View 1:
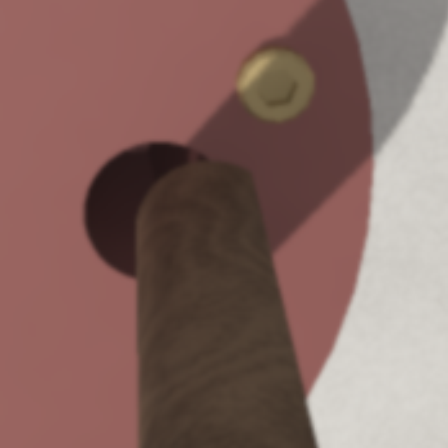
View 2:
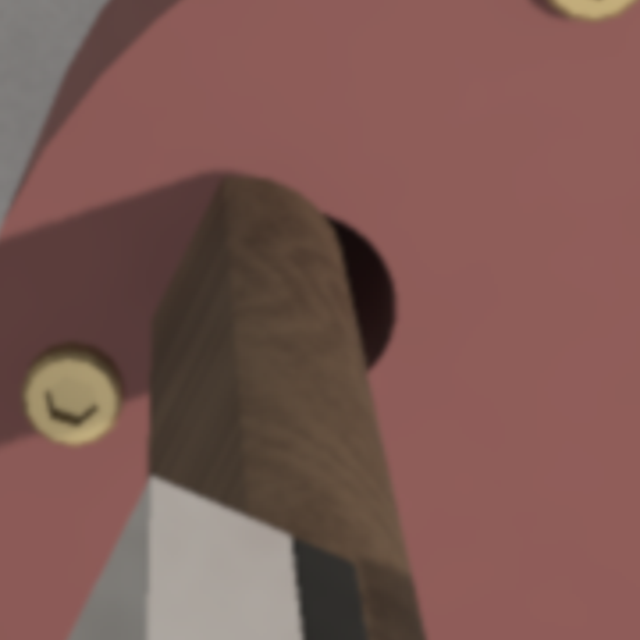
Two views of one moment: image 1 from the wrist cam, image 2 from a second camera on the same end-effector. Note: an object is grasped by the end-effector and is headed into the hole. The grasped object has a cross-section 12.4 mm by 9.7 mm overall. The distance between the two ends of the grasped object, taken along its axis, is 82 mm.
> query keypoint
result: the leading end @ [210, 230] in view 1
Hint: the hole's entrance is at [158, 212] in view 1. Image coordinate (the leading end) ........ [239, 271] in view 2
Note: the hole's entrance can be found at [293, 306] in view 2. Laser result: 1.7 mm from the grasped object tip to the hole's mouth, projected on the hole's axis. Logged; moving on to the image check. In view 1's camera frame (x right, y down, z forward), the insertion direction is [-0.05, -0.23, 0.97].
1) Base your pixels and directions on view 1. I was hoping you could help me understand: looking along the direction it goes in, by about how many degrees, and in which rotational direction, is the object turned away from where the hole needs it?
22.8° counterclockwise
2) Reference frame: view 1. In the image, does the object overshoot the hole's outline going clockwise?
No.
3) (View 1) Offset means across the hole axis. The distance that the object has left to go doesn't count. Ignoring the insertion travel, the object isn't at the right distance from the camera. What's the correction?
Bring it closer to the camera.
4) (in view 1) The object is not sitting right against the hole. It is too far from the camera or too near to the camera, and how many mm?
Too far from the camera, by 2.0 mm.
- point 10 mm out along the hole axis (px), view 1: [168, 260]
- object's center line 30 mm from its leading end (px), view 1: [236, 419]
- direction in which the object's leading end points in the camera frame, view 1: [0.01, -0.23, 0.97]
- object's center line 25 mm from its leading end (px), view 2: [257, 477]
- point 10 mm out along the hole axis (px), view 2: [294, 375]
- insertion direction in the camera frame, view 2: [0.06, -0.21, 0.97]
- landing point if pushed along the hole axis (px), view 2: [240, 261]
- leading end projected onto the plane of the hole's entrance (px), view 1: [207, 223]
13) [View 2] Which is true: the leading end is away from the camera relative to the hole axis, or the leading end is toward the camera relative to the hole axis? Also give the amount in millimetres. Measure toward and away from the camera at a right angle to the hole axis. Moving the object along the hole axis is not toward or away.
toward, 2.8 mm
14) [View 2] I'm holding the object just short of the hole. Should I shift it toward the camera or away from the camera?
I should shift it away from the camera.
